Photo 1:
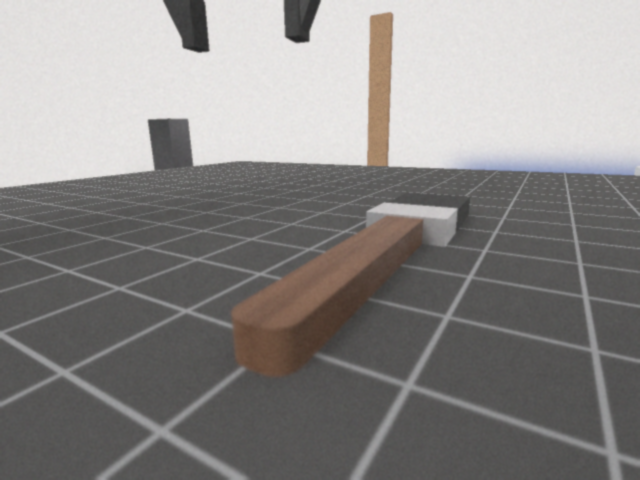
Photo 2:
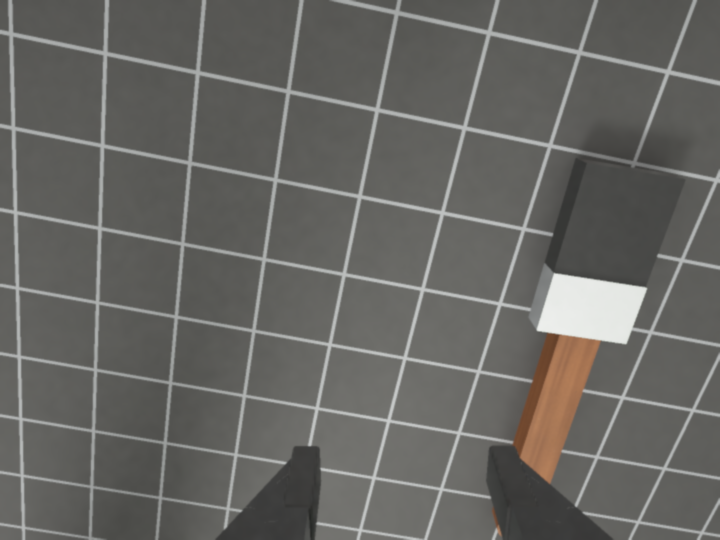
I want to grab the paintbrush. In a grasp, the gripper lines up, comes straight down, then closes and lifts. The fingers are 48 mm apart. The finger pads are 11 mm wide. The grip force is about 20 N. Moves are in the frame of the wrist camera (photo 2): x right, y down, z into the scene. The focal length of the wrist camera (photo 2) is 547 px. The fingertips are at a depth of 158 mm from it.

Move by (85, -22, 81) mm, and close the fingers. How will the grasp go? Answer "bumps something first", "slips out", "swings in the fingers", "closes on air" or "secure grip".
secure grip
